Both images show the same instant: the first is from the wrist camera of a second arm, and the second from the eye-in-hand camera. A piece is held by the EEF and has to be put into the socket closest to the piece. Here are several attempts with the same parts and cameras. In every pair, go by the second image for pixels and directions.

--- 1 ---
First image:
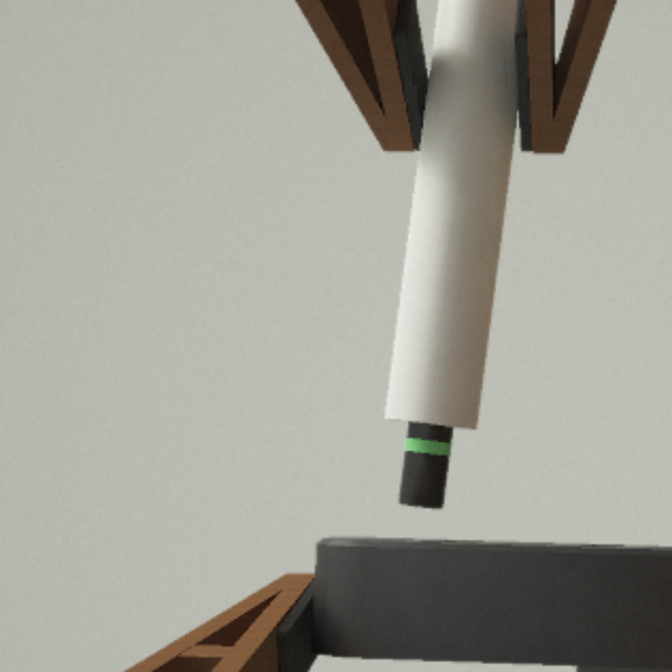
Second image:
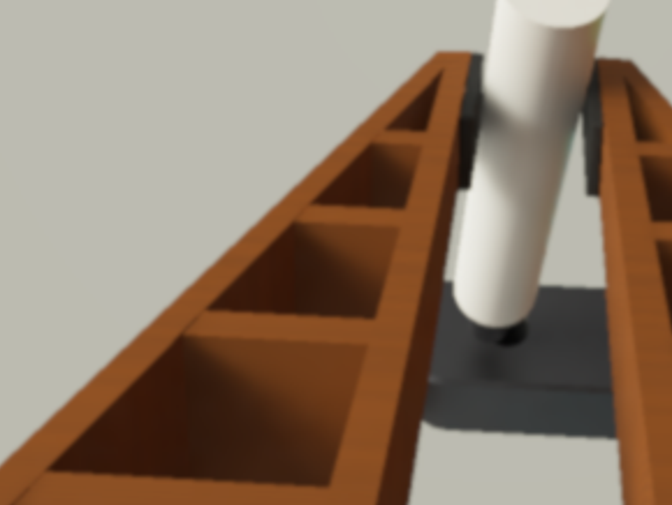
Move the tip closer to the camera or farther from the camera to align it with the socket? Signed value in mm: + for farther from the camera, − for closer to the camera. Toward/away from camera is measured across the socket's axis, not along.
2.8

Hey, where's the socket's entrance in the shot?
x=507, y=327

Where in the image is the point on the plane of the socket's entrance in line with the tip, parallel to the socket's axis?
x=487, y=341

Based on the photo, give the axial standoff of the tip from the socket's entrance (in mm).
5.0

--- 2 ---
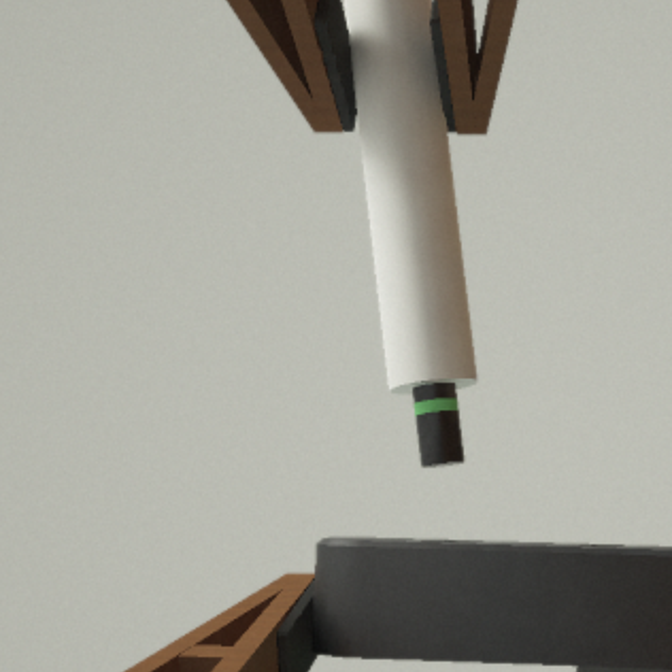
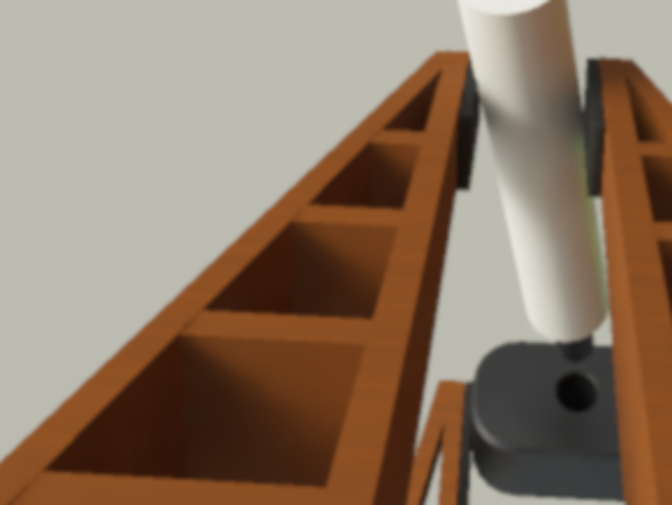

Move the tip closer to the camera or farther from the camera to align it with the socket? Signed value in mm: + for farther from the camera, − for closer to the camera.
-1.8

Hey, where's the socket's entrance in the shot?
x=577, y=391

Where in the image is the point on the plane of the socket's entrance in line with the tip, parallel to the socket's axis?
x=572, y=380

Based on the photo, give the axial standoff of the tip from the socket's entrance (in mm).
11.3
